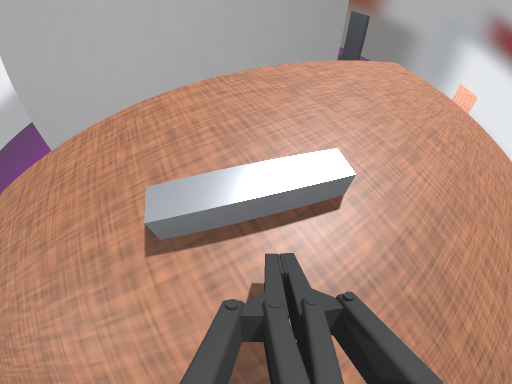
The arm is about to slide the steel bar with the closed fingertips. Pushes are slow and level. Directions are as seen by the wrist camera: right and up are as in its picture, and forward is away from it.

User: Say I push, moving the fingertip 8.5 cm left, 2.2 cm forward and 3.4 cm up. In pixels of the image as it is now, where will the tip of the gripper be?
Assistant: [151, 201]

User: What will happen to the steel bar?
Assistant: It slides, and turns clockwise by about 15° (seen from above).

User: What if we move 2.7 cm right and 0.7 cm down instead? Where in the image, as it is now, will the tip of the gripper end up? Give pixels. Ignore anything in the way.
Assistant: [323, 275]
